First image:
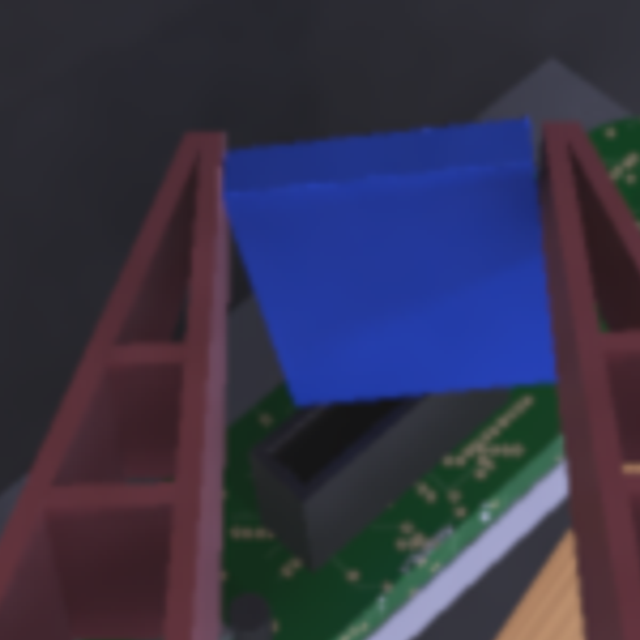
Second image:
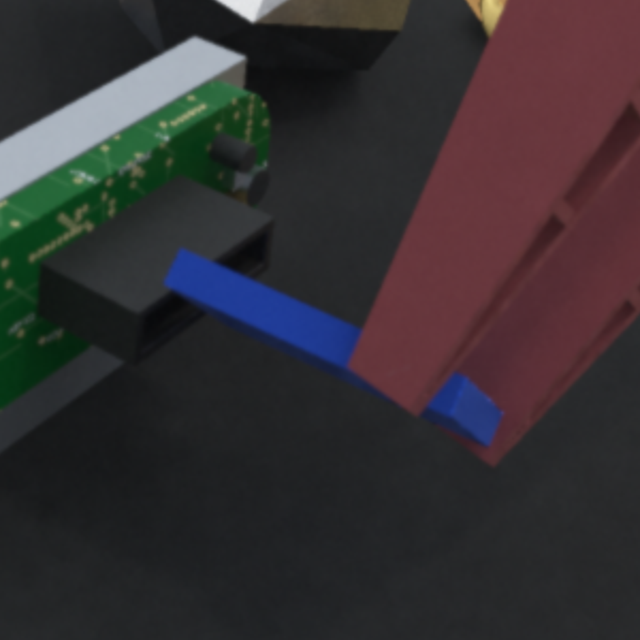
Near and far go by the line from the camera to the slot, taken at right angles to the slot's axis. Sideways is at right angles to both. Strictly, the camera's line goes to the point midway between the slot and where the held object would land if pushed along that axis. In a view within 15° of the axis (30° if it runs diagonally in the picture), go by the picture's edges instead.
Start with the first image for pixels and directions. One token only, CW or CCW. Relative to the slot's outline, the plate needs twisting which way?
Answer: CCW
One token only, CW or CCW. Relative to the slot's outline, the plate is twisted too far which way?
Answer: CW
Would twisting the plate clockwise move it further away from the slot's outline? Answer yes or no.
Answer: Yes
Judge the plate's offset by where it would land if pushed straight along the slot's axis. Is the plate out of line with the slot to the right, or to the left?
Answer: right
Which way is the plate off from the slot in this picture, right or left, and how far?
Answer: Right, 4.5 mm
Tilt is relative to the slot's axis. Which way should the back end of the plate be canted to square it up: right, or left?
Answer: It should be canted right.
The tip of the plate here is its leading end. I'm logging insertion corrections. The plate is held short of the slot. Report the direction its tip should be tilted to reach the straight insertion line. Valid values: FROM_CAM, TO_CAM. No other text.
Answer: TO_CAM
